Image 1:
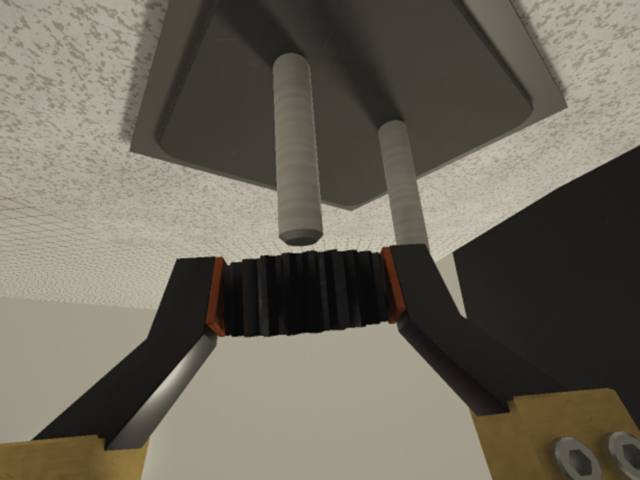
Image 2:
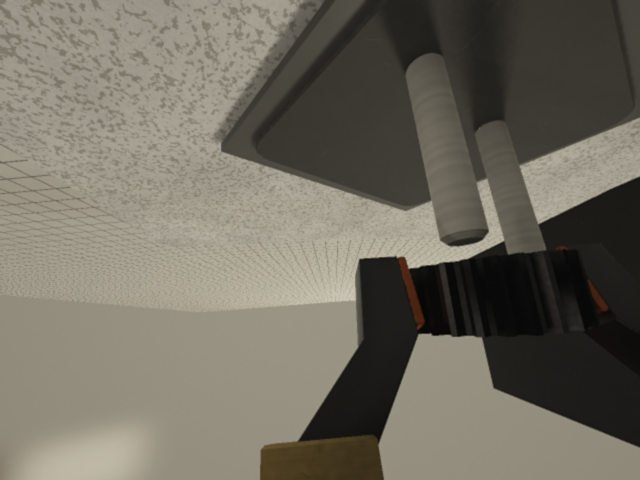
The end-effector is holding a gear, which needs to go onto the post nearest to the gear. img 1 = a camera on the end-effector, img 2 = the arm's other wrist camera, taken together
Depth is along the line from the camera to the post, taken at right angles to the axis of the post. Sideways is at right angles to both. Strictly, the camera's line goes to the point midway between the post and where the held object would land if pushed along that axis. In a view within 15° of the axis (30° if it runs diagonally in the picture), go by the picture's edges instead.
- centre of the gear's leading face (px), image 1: (304, 263)
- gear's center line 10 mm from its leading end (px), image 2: (485, 307)
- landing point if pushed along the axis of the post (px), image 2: (471, 239)
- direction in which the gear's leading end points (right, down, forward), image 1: [-0.09, -0.97, 0.21]
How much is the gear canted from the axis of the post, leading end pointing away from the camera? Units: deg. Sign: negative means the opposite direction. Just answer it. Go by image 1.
-5
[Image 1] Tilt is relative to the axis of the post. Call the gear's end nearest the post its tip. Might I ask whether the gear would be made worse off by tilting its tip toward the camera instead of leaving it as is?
Yes
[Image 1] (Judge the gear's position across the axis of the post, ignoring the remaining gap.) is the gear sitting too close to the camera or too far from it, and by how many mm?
too close to the camera, 2.2 mm
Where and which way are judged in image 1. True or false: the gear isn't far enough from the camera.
True
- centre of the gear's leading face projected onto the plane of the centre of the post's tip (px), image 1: (302, 239)
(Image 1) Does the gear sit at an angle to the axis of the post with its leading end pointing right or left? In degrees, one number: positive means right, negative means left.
-1
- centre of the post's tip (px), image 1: (301, 242)
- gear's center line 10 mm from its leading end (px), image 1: (307, 307)
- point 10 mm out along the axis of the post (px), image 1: (303, 281)
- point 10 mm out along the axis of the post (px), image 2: (474, 281)
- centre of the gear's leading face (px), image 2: (477, 263)
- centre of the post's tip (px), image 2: (465, 242)
